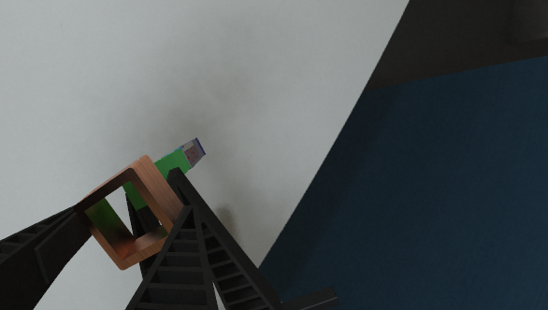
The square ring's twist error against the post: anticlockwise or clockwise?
The twist error is anticlockwise.
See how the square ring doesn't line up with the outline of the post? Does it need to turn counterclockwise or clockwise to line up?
clockwise
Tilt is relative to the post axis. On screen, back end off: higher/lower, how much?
Lower, 9°
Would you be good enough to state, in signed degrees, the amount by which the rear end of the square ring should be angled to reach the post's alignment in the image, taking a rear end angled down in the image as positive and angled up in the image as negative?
-9°
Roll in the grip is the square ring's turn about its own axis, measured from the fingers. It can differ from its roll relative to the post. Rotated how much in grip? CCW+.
+30°
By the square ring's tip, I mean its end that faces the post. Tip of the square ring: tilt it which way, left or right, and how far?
3° to the left
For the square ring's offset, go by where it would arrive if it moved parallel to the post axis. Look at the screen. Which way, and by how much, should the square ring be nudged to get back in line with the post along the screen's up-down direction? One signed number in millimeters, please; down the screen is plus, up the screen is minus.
-4.7 mm
